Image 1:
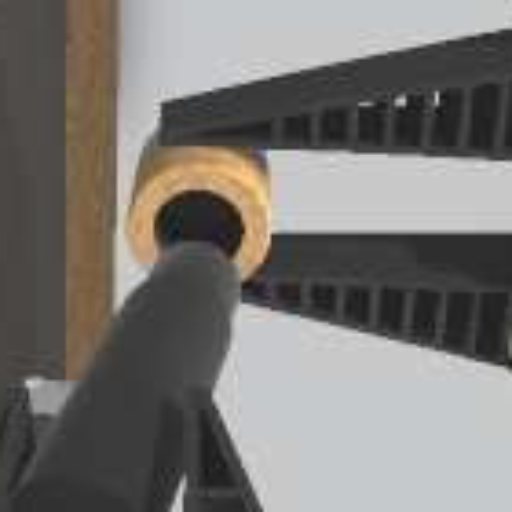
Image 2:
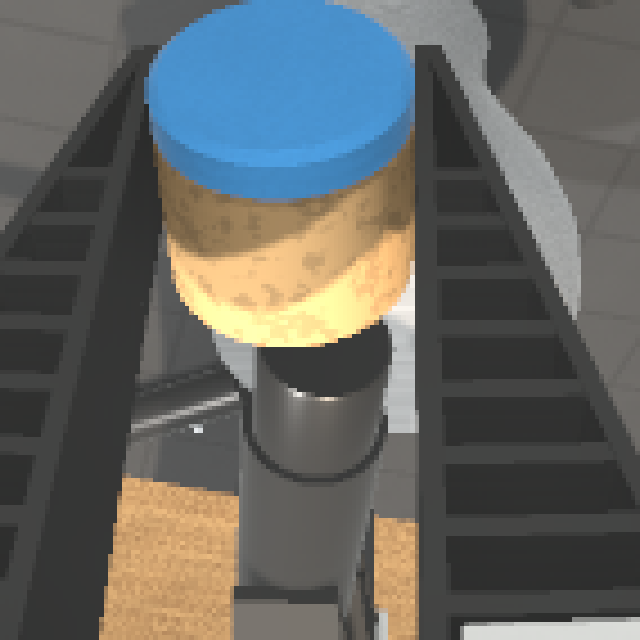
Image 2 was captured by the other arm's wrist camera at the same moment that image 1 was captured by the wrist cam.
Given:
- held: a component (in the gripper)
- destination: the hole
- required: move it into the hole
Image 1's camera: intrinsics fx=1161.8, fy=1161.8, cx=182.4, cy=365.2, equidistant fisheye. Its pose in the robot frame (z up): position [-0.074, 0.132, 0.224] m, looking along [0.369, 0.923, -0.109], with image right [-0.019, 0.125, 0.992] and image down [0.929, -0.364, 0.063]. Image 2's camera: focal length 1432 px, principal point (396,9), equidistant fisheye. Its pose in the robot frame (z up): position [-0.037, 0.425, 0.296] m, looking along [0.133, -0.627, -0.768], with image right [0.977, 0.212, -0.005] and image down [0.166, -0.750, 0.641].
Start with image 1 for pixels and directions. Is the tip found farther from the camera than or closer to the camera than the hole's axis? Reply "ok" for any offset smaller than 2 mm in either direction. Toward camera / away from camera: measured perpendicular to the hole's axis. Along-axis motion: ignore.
Farther
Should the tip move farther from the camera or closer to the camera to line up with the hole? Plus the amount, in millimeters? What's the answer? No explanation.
2.8 mm closer
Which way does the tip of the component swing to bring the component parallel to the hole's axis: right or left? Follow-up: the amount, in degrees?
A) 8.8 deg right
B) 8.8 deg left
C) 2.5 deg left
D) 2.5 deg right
B
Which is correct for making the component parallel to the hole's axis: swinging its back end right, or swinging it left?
Right
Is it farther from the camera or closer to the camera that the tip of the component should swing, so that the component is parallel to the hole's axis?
Closer
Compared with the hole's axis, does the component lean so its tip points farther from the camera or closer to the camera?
Farther
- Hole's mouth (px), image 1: (198,230)
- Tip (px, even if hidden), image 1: (196,282)
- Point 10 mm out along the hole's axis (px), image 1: (196,260)
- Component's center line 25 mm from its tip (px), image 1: (163,352)
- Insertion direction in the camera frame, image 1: [0.05, -0.56, 0.83]
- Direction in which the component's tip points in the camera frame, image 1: [0.19, -0.45, 0.87]
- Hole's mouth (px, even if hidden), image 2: (292,259)
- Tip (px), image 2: (325,341)
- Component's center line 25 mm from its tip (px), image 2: (311,452)
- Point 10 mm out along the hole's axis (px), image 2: (297,326)
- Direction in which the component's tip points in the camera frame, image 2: [0.11, -0.72, -0.69]
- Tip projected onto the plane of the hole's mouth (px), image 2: (320,260)
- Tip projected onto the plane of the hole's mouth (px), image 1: (199,245)
